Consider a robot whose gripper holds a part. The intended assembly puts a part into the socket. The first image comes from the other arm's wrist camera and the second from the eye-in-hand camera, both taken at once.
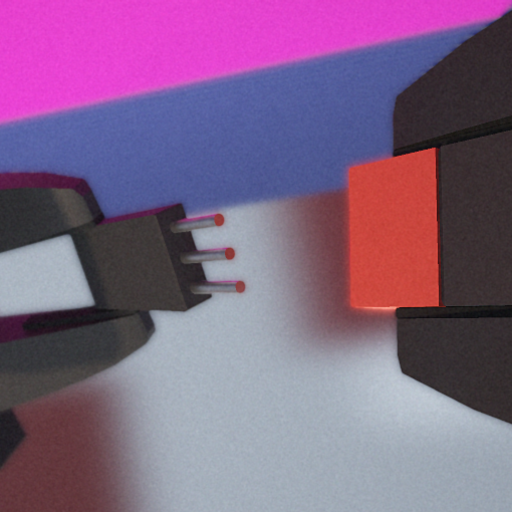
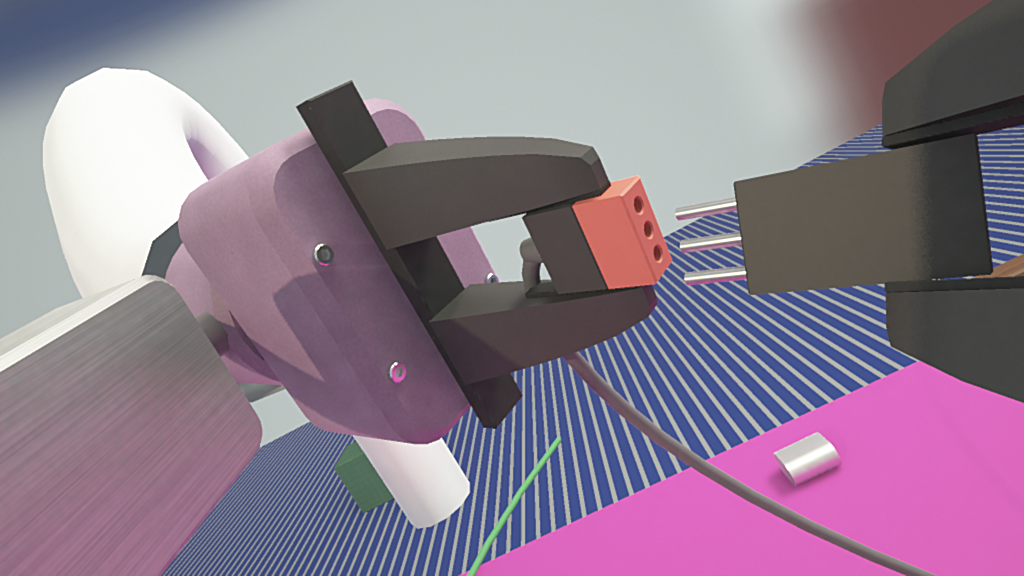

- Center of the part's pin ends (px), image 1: (230, 253)
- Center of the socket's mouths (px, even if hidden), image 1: (366, 240)
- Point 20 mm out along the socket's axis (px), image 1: (244, 254)
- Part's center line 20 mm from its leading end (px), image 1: (145, 260)
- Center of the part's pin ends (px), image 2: (682, 246)
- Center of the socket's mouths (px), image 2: (648, 229)
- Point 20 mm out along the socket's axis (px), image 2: (758, 210)
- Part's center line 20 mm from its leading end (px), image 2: (824, 226)
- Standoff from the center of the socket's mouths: 0.0120 m
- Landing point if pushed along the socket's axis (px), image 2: (617, 256)
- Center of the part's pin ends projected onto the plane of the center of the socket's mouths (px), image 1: (307, 244)
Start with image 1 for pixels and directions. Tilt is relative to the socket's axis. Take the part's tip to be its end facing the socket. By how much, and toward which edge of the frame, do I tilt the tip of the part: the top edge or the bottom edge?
1.8° toward the top edge
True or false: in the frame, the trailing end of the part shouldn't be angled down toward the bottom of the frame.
False
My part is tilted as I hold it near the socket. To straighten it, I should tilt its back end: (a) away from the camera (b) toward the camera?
b
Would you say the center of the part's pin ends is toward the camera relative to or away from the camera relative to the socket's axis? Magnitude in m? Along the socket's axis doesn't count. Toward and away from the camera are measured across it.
0.0123 m toward
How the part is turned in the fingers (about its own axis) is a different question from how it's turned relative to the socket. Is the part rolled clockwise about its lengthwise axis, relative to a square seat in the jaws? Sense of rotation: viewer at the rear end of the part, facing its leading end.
No
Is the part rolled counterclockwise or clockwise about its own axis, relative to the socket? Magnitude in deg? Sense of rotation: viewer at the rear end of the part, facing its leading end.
25.0° clockwise
